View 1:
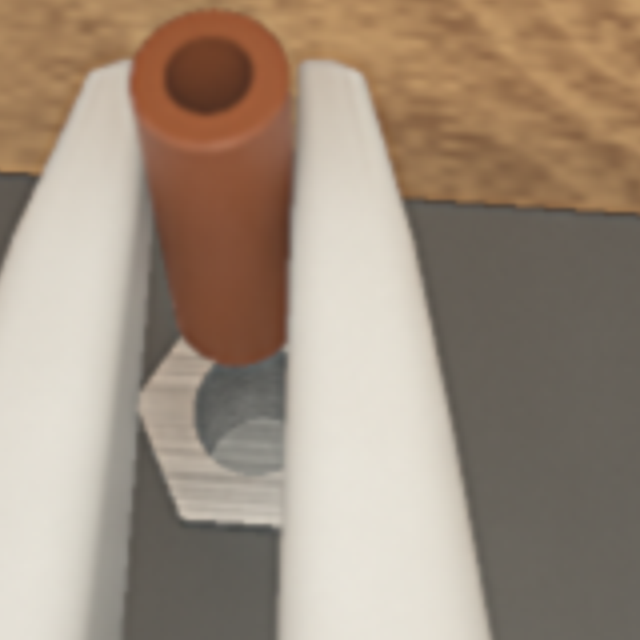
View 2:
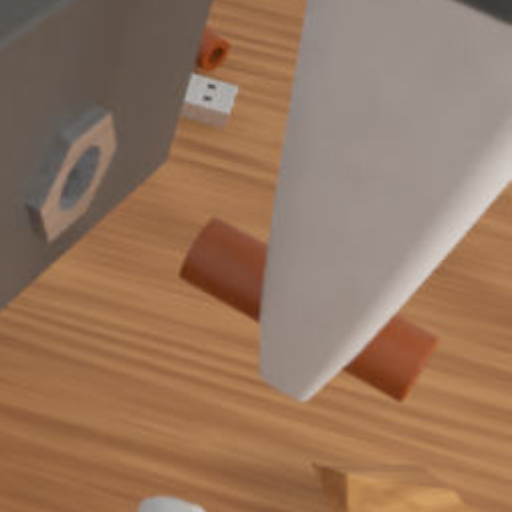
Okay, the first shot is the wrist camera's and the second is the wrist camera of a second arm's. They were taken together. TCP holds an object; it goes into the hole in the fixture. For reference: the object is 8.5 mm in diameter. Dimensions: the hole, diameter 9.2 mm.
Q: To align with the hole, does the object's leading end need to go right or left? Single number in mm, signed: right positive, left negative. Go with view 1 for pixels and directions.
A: 1

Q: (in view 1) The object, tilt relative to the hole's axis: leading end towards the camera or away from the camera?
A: towards

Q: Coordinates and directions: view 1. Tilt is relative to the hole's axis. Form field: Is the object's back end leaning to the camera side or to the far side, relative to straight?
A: The back end leans 3° to the far side.

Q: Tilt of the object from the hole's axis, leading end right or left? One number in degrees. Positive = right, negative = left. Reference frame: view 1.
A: 1

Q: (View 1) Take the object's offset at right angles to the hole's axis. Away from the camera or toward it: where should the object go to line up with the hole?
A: Toward it

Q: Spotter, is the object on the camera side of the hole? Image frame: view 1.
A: No

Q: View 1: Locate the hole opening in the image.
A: (256, 409)

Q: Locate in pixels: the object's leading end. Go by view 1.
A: (238, 301)

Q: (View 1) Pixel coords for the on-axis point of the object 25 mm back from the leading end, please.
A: (213, 107)

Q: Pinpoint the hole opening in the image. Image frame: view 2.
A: (79, 178)

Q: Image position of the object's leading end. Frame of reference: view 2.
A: (198, 247)

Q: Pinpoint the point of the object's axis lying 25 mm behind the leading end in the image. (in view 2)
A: (392, 355)

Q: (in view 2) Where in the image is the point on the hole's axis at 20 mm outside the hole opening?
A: (224, 253)

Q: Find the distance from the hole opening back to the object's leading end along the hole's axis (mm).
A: 17 mm

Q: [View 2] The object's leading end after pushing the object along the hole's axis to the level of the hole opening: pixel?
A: (80, 186)

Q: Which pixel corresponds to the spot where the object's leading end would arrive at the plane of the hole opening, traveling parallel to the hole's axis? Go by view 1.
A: (247, 384)
